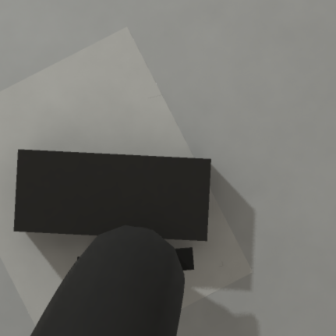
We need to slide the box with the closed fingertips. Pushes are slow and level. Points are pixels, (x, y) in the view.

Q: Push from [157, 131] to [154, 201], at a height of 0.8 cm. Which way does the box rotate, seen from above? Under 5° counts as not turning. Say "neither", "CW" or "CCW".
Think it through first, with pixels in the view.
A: In the view, it goes mostly down.
The center of mass is at [113, 195].
The push's line passes right of the center of mass.
Pushing down, right of the center of mass, turns it clockwise.
Answer: CW
